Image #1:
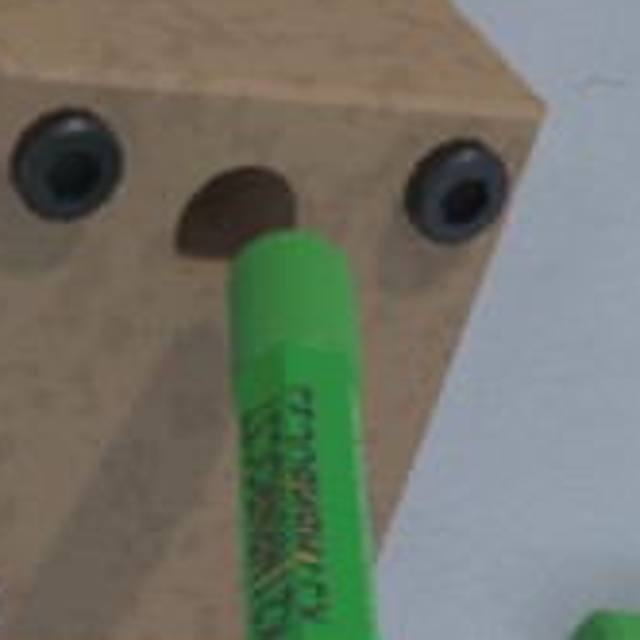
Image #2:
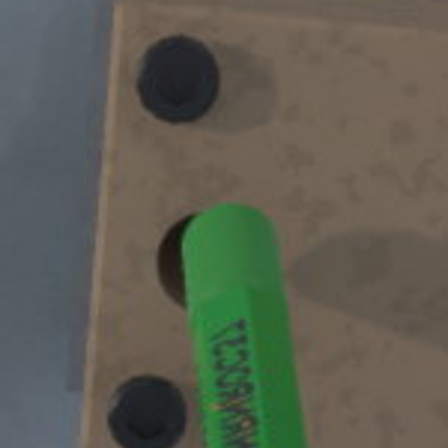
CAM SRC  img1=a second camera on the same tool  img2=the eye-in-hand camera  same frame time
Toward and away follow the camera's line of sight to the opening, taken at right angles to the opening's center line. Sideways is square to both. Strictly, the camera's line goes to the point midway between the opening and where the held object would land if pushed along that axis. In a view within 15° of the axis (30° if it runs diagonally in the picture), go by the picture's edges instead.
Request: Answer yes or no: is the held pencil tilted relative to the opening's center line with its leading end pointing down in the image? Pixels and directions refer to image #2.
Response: no

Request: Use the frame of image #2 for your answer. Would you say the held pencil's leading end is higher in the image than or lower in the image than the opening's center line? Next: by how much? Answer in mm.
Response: higher, 2.5 mm

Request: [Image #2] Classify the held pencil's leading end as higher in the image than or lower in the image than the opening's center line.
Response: higher

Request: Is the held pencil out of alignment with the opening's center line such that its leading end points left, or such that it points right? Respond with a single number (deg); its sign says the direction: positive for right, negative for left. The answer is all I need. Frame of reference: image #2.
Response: -3
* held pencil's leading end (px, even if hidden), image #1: (287, 278)
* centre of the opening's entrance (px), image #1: (236, 226)
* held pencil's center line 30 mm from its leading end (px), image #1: (309, 572)
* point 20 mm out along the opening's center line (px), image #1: (371, 404)
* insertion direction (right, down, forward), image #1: [-0.37, -0.68, 0.63]
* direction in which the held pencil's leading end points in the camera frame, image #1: [-0.01, -0.72, 0.70]
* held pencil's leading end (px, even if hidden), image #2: (229, 239)
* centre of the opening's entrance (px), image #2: (206, 263)
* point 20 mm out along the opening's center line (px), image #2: (211, 312)
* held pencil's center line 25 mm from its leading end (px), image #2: (251, 420)
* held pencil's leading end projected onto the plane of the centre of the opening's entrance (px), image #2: (228, 232)
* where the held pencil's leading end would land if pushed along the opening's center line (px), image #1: (267, 250)
